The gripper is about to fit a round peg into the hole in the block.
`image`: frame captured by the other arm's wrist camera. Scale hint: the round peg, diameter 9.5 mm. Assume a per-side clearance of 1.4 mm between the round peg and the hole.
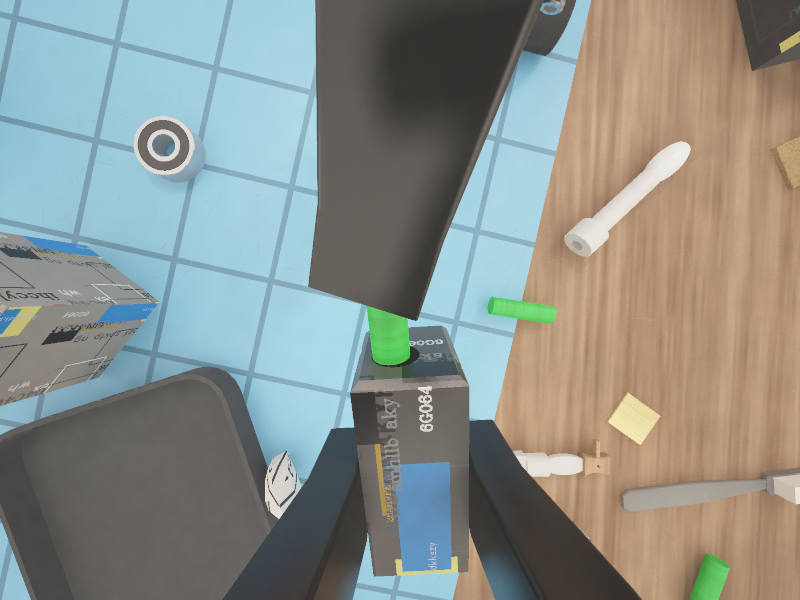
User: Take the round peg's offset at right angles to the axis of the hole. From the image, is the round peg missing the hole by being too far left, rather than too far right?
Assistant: Yes

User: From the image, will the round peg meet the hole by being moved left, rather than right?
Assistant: No

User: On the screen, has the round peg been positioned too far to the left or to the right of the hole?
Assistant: It has been positioned too far to the left.
